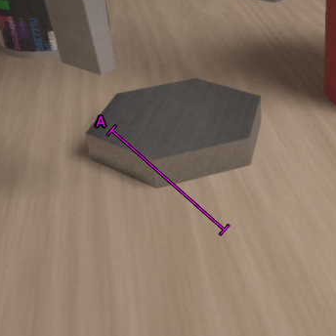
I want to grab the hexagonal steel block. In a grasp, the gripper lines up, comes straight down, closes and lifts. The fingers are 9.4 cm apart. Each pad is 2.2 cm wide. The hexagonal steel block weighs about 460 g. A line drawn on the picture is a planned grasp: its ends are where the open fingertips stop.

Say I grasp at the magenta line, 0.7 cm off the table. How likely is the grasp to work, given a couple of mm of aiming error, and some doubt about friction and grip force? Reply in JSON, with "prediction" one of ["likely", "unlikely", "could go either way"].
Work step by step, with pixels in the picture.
Open fingertips: [111, 130] and [224, 229]
Way in: a finger hits the hexagonal steel block at [125, 106].
Answer: {"prediction": "unlikely"}
